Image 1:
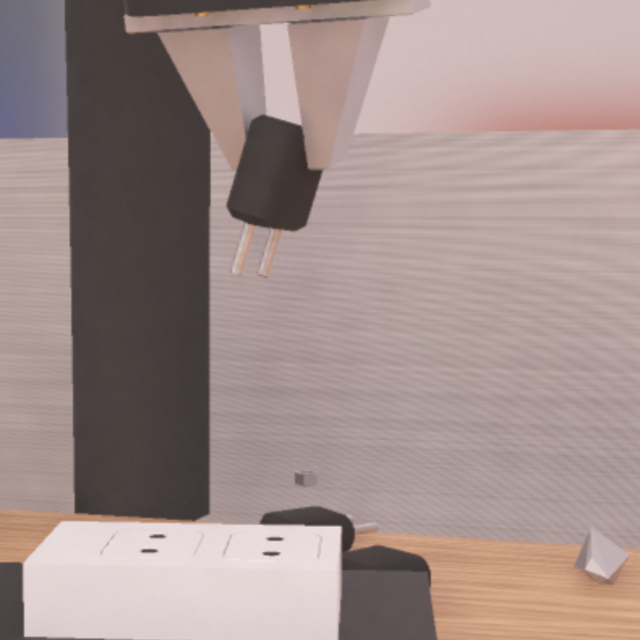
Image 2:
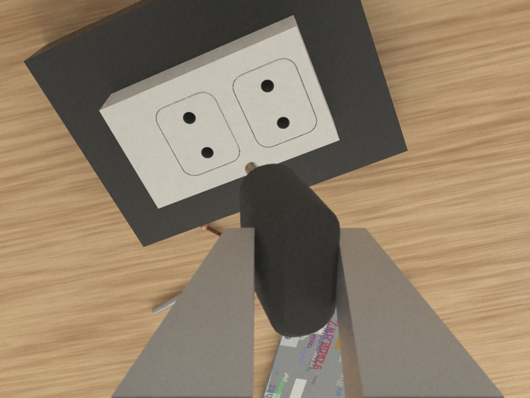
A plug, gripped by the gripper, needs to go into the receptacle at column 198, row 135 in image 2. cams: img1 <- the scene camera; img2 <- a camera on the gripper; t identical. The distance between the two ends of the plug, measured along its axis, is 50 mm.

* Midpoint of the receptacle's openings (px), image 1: [153, 543]
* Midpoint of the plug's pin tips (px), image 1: [249, 275]
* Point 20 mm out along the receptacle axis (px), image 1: [153, 482]
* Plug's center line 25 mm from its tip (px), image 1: [271, 200]
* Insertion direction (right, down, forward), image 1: [0.01, 1.00, 0.08]
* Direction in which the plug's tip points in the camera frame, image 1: [-0.28, 0.95, 0.14]
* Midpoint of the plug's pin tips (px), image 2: [251, 196]
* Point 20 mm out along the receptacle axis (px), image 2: [193, 153]
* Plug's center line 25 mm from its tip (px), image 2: [275, 232]
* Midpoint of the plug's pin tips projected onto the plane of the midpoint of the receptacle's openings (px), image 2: [254, 101]
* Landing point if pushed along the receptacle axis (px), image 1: [249, 541]

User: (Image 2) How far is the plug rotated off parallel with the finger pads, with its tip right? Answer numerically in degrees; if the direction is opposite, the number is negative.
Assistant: -16

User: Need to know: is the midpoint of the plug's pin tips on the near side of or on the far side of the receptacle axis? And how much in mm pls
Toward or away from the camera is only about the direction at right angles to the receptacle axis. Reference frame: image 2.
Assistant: 21.1 mm to the near side

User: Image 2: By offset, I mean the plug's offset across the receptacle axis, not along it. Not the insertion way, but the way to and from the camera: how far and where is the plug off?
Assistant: 21.1 mm too close to the camera

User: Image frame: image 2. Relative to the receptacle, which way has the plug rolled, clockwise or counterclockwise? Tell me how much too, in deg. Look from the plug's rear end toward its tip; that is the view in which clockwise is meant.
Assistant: 23° clockwise

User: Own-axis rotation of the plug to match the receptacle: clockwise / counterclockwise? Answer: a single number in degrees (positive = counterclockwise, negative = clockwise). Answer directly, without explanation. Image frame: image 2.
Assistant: +23

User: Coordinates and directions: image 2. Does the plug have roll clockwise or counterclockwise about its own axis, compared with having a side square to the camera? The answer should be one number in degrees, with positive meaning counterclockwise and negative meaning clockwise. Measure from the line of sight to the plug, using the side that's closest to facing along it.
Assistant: -29

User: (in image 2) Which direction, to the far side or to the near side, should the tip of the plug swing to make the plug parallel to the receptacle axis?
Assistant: Near side

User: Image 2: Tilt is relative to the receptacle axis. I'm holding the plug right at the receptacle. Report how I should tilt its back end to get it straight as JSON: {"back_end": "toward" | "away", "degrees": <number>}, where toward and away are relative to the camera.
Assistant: {"back_end": "away", "degrees": 8}

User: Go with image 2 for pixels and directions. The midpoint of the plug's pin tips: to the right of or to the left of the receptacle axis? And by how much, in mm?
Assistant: 23.1 mm right

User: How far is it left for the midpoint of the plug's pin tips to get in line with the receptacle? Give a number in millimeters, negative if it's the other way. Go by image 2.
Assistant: +23.1

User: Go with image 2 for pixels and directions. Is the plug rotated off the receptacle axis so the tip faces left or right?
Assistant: Left

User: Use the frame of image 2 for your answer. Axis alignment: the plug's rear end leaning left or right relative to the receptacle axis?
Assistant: Right

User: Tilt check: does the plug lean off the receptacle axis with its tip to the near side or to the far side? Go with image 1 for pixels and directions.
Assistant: Far side

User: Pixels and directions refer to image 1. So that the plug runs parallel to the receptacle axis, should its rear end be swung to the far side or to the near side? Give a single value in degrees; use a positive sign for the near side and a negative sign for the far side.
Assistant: -4

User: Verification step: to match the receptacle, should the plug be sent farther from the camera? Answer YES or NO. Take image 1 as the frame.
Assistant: NO
